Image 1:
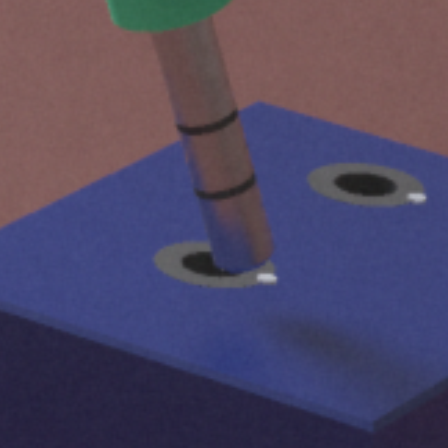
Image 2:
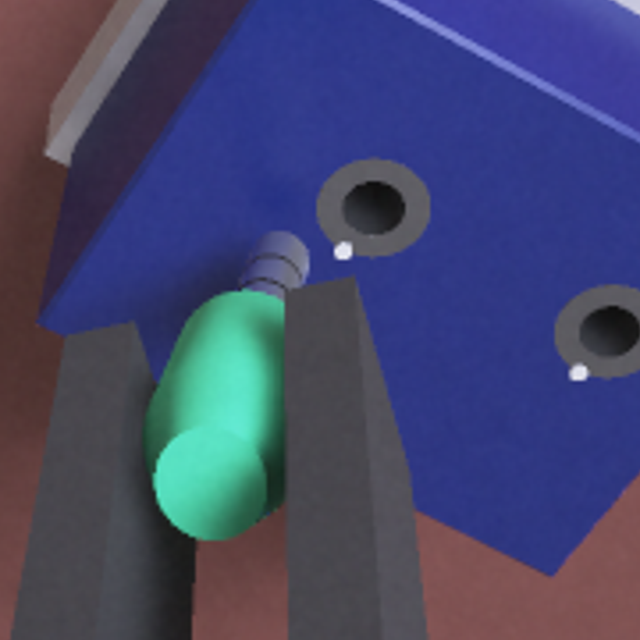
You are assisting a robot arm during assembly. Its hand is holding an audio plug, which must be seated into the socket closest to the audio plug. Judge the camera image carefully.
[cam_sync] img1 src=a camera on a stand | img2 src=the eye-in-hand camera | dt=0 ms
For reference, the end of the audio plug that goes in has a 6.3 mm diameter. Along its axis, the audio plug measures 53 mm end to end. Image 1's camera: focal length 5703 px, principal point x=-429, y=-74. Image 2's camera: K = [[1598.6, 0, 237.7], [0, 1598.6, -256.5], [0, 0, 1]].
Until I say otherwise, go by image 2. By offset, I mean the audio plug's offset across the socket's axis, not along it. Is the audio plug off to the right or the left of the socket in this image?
The left
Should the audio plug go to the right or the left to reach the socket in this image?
The right
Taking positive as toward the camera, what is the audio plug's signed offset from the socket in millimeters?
-2.4 mm
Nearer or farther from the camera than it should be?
farther
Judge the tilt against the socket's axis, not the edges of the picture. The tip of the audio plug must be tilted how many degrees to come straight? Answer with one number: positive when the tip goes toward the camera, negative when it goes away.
+19°
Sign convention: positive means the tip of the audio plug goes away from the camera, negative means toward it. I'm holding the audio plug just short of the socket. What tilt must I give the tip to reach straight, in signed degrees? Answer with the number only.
-19
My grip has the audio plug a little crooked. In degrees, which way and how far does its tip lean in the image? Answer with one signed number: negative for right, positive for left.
-5°
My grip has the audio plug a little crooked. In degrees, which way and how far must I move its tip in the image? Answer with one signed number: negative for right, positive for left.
5°
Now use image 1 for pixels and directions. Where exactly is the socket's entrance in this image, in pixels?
x=214, y=264
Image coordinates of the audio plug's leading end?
x=246, y=261
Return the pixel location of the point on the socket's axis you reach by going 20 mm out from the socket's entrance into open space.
x=231, y=83
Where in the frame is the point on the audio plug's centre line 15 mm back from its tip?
x=211, y=132
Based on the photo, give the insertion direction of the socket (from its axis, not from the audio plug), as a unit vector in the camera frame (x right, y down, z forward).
[-0.05, 0.94, 0.33]
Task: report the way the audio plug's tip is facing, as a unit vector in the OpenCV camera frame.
[0.28, 0.88, 0.37]
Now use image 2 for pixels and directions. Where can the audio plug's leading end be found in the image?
x=280, y=257
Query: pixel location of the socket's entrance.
x=373, y=208
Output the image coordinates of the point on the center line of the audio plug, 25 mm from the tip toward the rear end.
x=254, y=343
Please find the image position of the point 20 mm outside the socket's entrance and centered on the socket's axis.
x=385, y=329
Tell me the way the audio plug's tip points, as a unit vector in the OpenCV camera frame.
[0.12, 0.01, 0.99]
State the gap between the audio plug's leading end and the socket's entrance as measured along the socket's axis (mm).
4.7
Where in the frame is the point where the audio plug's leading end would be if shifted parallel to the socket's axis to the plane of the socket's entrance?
x=280, y=231
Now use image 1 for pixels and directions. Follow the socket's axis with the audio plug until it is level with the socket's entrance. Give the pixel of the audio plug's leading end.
x=242, y=305
